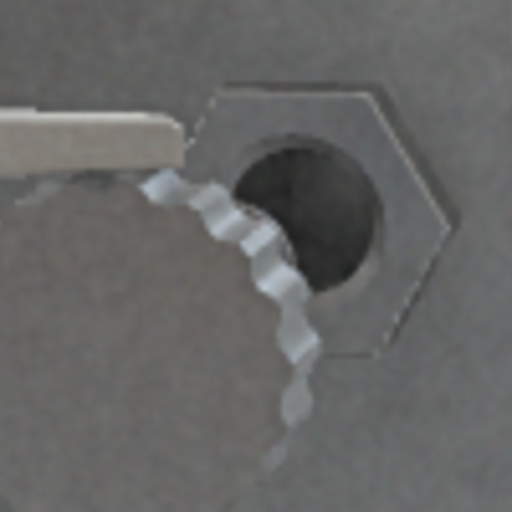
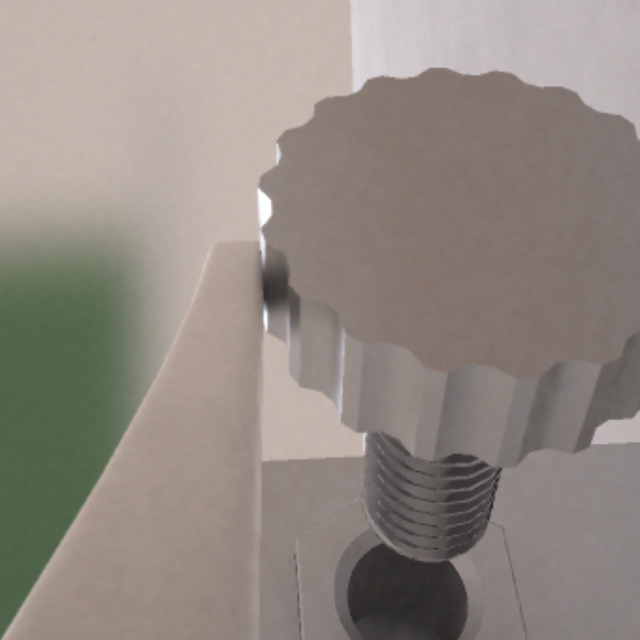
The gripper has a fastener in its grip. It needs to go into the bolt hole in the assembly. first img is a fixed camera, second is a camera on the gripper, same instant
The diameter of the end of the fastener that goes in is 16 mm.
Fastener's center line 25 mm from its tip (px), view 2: (445, 381)
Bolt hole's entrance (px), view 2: (408, 592)
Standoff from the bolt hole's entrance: 27 mm
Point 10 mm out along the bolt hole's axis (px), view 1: (271, 241)
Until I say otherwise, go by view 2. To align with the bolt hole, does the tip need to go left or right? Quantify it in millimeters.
0 mm
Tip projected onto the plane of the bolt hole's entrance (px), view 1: (295, 223)
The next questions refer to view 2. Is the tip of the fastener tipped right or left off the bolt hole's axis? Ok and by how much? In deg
1° right
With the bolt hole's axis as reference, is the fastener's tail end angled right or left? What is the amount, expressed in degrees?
1° left
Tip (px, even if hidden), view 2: (425, 503)
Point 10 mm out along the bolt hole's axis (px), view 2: (414, 562)
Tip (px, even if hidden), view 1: (228, 268)
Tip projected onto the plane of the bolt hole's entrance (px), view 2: (407, 592)
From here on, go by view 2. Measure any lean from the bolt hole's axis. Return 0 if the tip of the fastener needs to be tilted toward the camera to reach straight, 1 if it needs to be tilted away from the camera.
1
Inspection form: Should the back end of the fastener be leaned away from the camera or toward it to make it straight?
The back end should be leaned 3° toward the camera.
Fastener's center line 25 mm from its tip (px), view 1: (172, 314)
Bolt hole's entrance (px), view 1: (295, 224)
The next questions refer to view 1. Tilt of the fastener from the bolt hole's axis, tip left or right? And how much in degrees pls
3° left
